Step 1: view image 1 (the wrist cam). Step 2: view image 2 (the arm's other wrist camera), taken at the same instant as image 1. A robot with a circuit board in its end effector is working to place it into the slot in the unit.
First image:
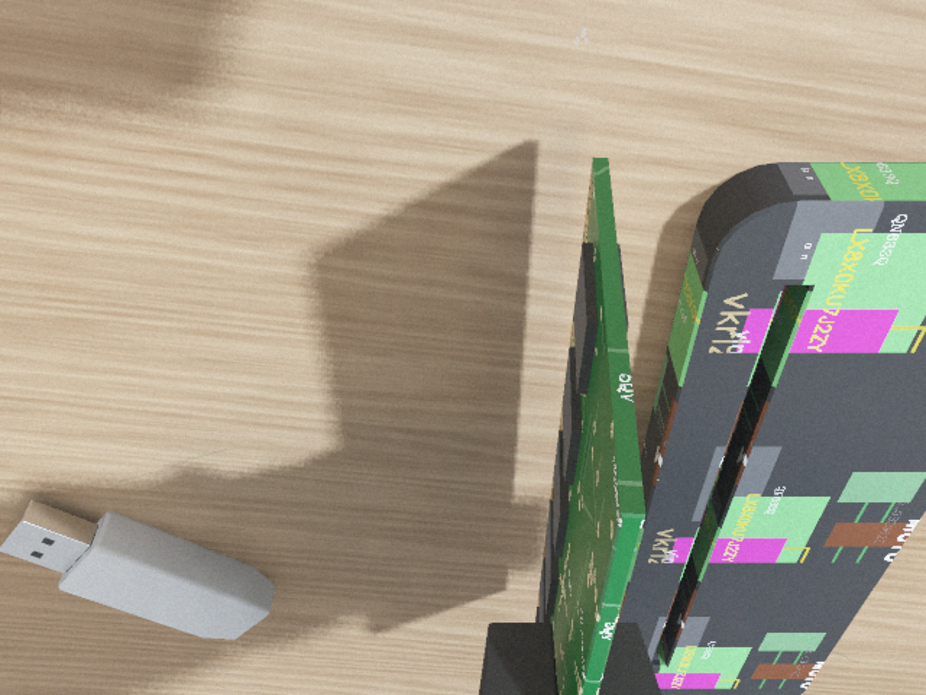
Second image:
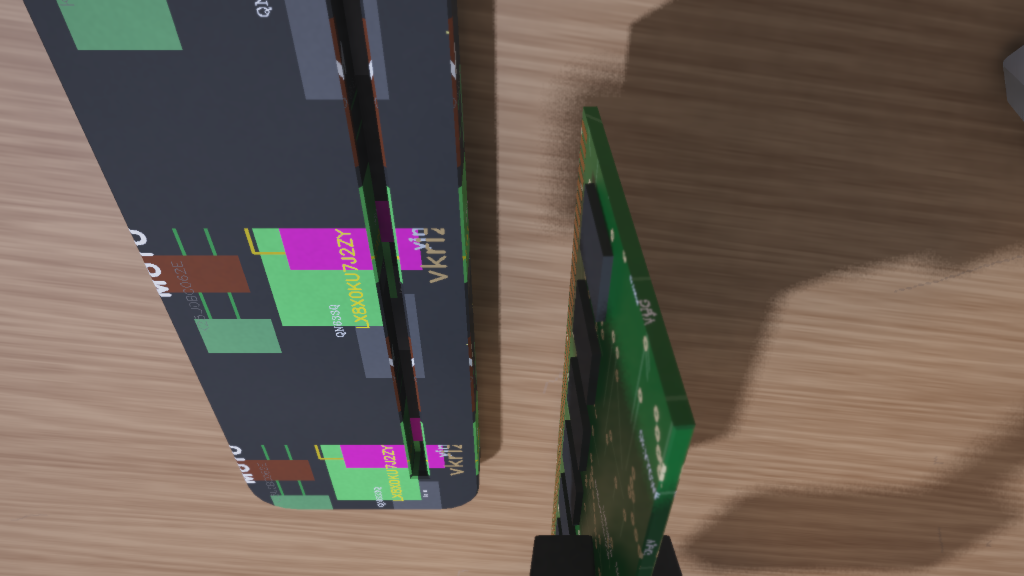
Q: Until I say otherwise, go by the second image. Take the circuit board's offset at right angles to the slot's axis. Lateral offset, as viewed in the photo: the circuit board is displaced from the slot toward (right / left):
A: Right

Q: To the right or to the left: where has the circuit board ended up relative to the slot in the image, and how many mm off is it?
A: To the right, 27.4 mm

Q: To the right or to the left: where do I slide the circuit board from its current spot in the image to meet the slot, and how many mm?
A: To the left, 27.4 mm

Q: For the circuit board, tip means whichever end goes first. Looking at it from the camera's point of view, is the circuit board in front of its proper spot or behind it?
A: behind

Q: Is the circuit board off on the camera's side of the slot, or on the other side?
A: the other side

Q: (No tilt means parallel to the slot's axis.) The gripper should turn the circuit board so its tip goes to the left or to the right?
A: So the tip goes to the right.
